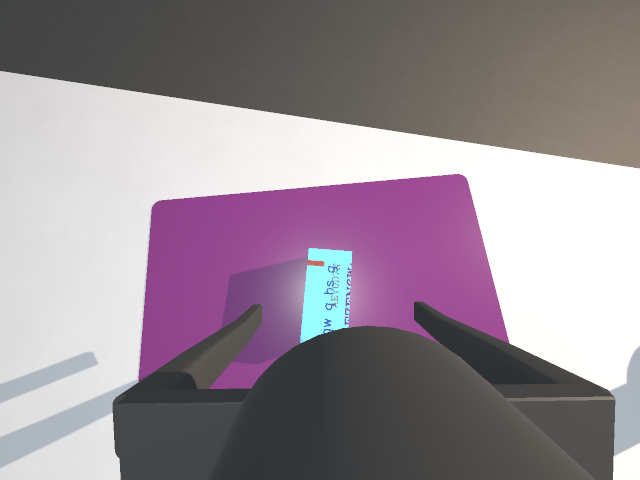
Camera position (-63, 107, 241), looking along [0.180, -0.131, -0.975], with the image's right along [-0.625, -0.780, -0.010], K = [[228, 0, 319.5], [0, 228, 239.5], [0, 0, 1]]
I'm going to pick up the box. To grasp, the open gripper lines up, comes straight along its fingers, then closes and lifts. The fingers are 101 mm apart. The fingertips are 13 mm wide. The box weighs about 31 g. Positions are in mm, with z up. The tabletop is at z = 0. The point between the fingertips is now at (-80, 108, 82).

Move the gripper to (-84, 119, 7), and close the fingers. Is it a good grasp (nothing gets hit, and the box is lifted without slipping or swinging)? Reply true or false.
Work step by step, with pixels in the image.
Open fingertips: (274, 316) and (377, 315)
Their height above the table: 7 mm
Way in: clear.
The fingers overlap it by 37 mm from their tips.
Width at the pads: 39 mm
Once gripped, the pads press on it head-on.
Weight: about 31 g
Center of mass: (326, 294)
The pads can hold that.
Answer: true
